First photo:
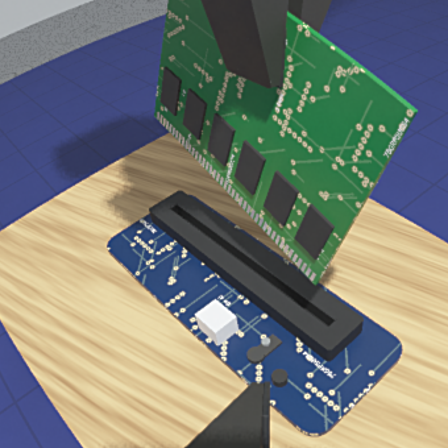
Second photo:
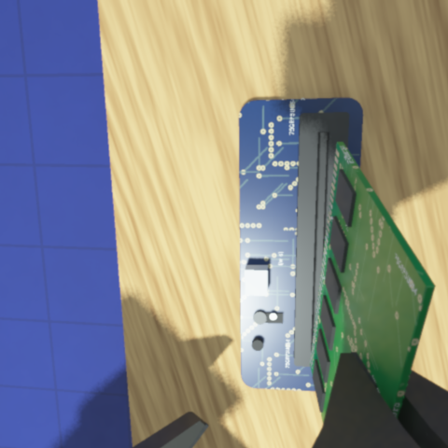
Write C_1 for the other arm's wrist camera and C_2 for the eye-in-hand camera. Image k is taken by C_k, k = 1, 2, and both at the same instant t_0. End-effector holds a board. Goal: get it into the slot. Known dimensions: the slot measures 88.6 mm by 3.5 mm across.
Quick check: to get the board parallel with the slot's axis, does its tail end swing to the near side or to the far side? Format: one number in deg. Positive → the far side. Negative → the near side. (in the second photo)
-19
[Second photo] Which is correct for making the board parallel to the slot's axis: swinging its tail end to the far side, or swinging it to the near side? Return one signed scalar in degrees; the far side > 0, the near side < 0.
-19
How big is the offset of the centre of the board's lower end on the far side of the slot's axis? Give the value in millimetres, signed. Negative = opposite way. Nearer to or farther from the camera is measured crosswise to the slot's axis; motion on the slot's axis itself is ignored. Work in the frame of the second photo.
-1.5
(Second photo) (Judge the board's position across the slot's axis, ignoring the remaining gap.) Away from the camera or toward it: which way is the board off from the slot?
toward
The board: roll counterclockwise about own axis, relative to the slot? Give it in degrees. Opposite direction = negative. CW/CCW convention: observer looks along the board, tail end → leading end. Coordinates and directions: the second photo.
-1
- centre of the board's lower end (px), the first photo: (227, 190)
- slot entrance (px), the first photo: (241, 256)
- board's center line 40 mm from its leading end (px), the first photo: (253, 93)
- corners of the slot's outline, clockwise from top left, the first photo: (170, 208), (177, 204), (334, 319), (327, 325)
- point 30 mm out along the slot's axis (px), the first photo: (233, 193)
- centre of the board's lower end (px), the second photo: (323, 269)
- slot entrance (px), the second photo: (319, 248)
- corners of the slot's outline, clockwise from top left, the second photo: (318, 133), (328, 133), (320, 351), (311, 350)
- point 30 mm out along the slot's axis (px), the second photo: (326, 271)
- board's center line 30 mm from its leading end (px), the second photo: (343, 331)
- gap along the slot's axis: 31.6 mm
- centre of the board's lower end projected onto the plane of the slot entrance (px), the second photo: (316, 245)
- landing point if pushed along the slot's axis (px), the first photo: (237, 256)
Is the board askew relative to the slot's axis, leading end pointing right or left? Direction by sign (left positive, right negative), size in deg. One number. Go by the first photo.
+15
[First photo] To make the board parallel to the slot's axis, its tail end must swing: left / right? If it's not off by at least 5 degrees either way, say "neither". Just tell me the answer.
left
